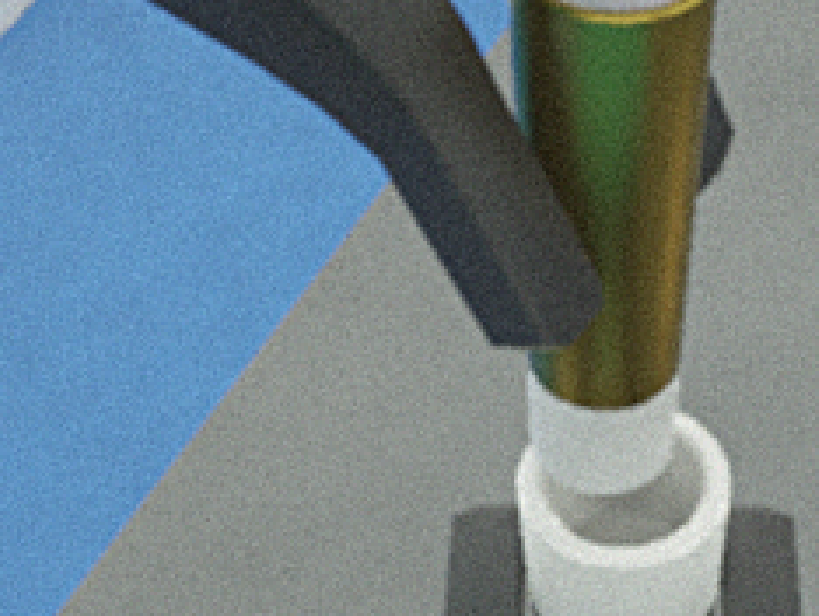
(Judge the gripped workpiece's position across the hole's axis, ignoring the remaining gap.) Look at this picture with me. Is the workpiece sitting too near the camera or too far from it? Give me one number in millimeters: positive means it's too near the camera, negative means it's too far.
-4 mm
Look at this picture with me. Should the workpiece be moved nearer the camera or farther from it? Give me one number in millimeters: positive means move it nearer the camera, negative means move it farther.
+4 mm
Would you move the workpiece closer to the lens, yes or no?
Yes
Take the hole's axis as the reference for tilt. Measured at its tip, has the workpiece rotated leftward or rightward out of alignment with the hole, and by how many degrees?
Leftward, 1.5°
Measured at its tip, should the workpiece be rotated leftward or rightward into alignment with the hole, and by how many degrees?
Rightward, 1.5°
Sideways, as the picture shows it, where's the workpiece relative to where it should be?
Too far left
